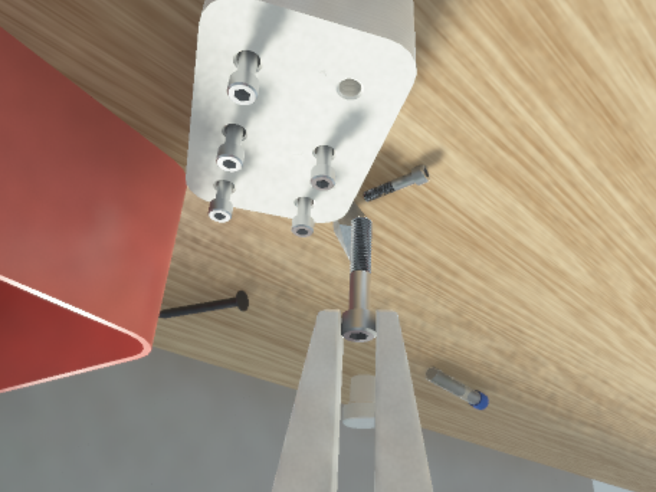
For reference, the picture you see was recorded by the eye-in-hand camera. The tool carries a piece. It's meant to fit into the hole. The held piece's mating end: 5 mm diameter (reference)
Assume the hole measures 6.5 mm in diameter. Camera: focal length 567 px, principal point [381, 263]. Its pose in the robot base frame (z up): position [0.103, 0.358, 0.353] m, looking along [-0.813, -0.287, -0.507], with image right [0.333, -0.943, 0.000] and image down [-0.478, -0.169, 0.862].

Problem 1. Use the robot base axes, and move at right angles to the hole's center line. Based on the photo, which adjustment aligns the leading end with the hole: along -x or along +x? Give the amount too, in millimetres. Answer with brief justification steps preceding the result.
Move right ≈ -4.1 mm, along [0.28, -0.96, 0.00]
Move farther from the camera ≈ -1.6 mm, along [-0.96, -0.28, 0.00]
x: -4.1 × 0.28 + -1.6 × -0.96 = 0.4 mm
Final answer: +x, 0.4 mm

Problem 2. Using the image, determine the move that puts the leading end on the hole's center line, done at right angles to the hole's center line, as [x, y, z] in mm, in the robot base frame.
[0.4, 4.4, 0.0]

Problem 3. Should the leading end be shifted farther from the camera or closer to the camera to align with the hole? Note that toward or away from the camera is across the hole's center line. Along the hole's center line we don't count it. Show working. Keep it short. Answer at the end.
Leading end at [361, 221], hole at [349, 89]
Gap along the axis ≈ 43.5 mm
Pushed straight in, it lands at [364, 94]
Its miss has a component of 4.4 px farther from the camera
Scale that way ≈ 2.74 px/mm
Offset = 4.4 / 2.74 = 1.6 mm
Final answer: closer

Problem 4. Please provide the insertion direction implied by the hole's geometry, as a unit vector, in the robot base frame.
[0.00, 0.00, -1.00]
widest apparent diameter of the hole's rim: 23 px
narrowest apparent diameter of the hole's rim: 18 px
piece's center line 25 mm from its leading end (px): [359, 315]
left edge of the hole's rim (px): [338, 88]
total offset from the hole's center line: 4.4 mm
